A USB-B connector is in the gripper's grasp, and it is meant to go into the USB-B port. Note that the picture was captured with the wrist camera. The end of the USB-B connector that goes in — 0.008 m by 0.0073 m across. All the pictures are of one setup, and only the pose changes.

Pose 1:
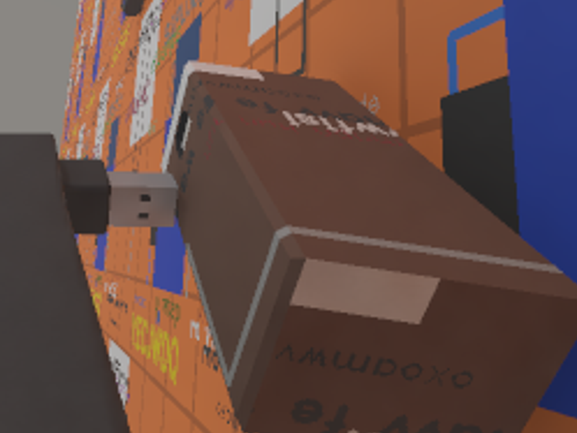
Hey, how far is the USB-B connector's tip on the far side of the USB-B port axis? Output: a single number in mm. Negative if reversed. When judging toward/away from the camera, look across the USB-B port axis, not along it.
-3.6
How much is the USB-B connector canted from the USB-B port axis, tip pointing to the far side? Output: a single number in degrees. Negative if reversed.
2

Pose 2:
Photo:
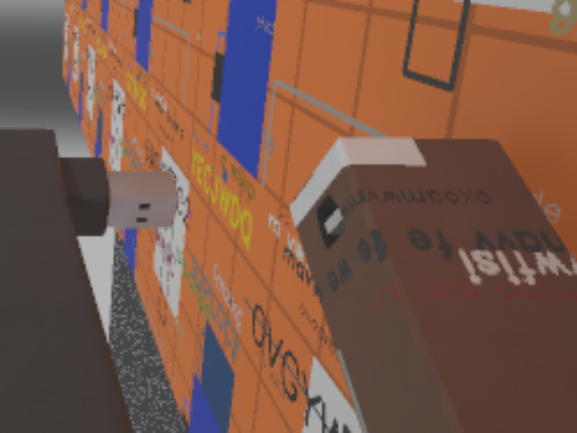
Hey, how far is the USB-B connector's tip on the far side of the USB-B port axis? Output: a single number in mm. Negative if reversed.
-2.6
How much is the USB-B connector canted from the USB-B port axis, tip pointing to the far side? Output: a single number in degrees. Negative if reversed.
-1
